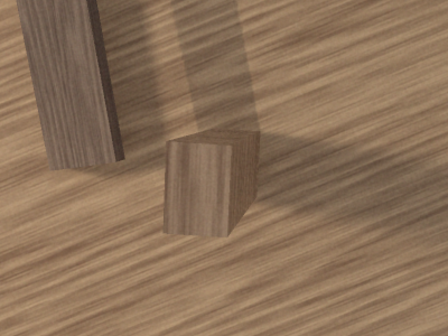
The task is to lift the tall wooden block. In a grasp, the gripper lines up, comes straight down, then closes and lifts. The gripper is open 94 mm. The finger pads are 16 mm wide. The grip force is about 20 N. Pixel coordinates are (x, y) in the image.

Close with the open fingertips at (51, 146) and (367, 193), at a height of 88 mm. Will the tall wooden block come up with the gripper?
Yes
